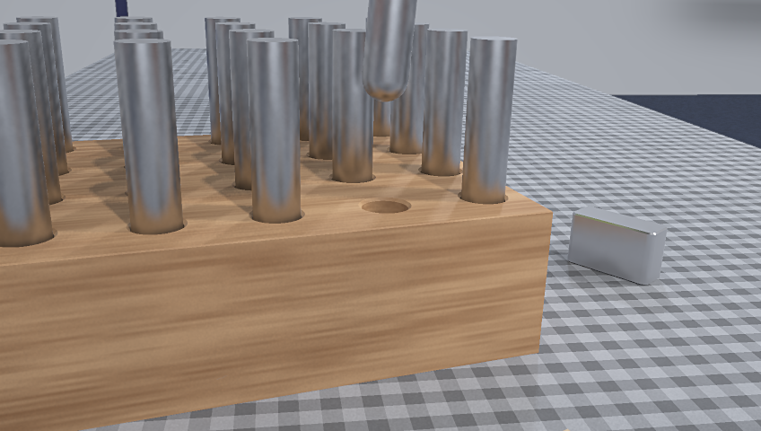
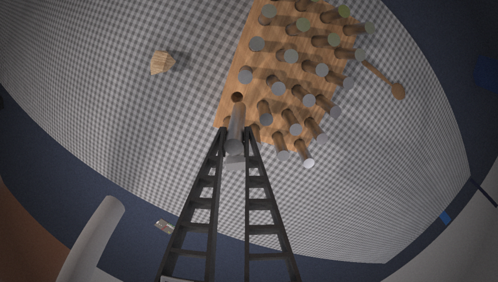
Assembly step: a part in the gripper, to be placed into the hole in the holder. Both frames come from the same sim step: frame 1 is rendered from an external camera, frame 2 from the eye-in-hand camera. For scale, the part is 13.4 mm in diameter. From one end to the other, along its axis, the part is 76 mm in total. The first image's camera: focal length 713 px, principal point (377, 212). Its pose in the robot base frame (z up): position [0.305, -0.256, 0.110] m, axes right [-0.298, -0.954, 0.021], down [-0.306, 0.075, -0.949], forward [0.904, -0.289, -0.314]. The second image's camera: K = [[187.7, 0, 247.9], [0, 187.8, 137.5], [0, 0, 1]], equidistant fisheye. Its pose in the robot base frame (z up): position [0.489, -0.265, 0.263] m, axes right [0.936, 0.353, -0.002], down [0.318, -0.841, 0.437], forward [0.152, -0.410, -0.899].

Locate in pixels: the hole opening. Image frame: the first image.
(384, 205)
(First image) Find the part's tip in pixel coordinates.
(382, 101)
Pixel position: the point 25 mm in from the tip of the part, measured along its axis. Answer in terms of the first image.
(391, 11)
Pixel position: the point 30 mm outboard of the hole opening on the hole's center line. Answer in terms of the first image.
(387, 103)
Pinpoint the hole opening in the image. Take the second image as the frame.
(237, 97)
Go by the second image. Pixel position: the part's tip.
(239, 105)
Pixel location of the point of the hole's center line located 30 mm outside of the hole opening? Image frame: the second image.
(235, 104)
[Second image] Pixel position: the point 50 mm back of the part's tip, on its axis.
(236, 128)
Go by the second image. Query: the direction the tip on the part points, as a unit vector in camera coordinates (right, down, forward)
[0.02, -0.51, 0.86]
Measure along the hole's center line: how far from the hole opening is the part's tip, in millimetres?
29.8 mm
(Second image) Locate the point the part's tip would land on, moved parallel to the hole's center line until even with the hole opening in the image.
(241, 99)
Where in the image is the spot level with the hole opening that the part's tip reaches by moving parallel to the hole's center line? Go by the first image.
(380, 200)
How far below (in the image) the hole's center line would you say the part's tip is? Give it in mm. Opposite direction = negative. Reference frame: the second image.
1.9
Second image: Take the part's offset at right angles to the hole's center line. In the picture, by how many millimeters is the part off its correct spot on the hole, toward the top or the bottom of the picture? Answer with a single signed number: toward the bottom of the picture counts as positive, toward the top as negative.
+1.9 mm
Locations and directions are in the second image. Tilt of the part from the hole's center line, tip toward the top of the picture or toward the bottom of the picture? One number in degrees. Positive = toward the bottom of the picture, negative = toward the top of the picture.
-5.0
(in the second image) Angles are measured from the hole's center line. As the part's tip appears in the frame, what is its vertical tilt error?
Tip tilted up
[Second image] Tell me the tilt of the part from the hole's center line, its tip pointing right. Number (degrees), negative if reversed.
0.9
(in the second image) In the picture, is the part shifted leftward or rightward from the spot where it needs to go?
It's shifted rightward.
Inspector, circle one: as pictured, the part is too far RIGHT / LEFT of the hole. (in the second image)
Right
